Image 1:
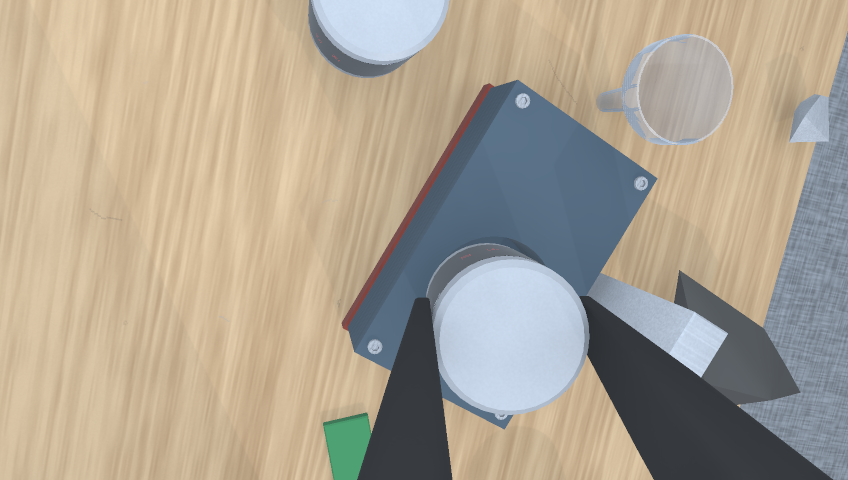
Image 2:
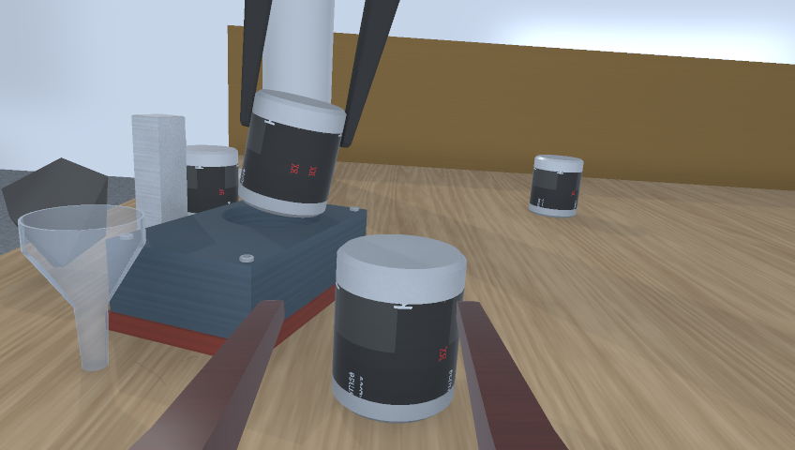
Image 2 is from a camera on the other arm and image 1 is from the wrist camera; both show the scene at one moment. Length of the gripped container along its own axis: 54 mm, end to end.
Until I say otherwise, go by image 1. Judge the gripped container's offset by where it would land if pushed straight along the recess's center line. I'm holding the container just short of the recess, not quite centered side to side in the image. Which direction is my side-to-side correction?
Rightward.

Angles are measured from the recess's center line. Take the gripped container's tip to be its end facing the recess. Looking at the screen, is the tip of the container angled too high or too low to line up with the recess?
Too low

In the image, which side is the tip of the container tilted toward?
Right

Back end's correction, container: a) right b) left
a

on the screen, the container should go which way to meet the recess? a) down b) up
a

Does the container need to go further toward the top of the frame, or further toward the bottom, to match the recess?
Further toward the bottom

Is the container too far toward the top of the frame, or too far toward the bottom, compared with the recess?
Too far toward the top
